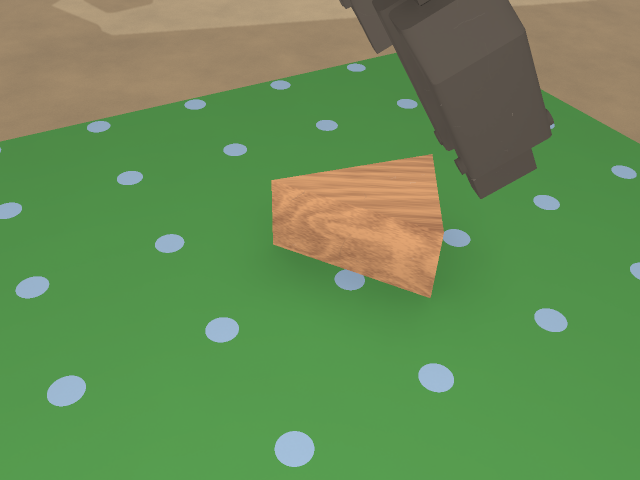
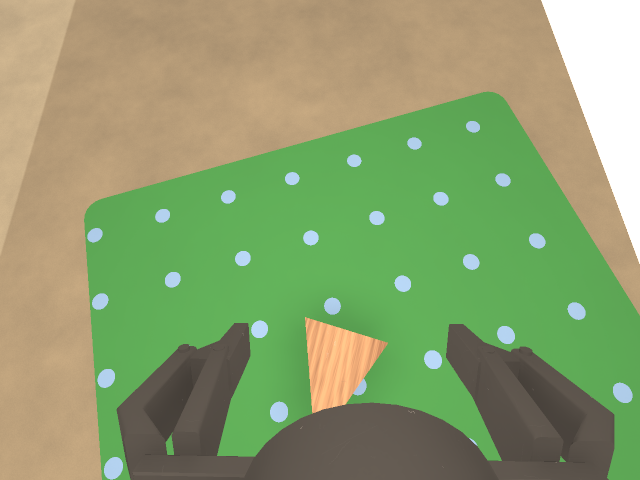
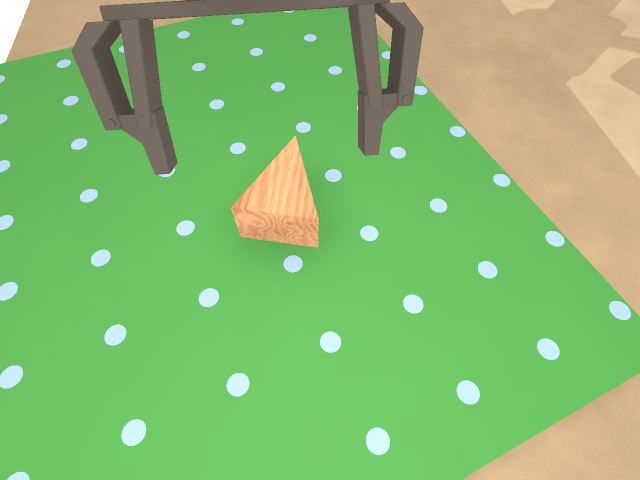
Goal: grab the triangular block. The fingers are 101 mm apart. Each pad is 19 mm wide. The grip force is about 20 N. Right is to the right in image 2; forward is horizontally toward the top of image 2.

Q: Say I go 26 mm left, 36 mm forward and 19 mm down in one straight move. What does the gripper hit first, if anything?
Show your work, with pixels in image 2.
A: Path of the gripper's tip: [347, 340] to [301, 277]
Height above the table: 78 mm to 59 mm
Nothing is in the way.
Answer: Nothing
